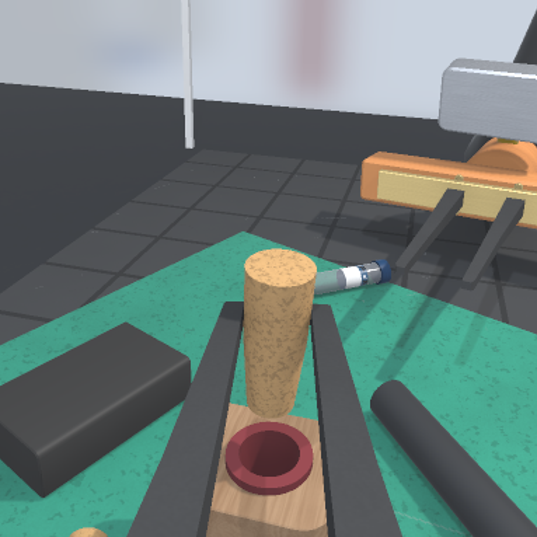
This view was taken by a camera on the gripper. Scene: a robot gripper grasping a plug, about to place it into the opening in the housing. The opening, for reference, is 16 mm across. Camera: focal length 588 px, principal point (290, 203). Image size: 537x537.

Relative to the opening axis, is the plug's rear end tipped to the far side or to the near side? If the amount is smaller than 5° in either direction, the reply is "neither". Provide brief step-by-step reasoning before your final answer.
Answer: If it were straight, the plug would be seen about 50° from end-on
It's seen about 47° from end-on
Its rear end leans 50 - 47 = 3° to the near side, so its bottom points to the far side
So: neither
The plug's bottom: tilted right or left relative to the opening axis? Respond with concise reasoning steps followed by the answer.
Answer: Bottom at (270, 400)
30 mm back along its center line: (278, 300)
If it were straight, that would be at (273, 295)
The difference has a component of 4.9 px right
At about 4.35 px/mm, that's 4.9 / 4.35 = 1.1 mm
Its rear end leans asin(1.1 / 30) = 2° that way, so its bottom points left
So: left
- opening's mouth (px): (269, 452)
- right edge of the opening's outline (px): (300, 453)
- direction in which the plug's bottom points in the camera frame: [-0.07, 0.91, 0.42]
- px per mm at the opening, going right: 3.8
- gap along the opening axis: 17.0 mm
